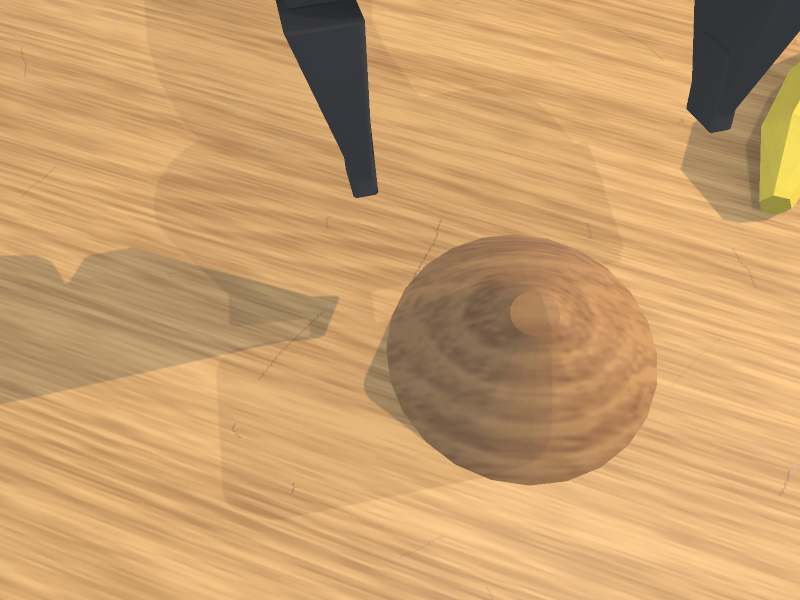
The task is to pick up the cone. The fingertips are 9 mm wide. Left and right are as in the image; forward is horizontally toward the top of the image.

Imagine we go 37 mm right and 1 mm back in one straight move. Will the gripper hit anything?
No.
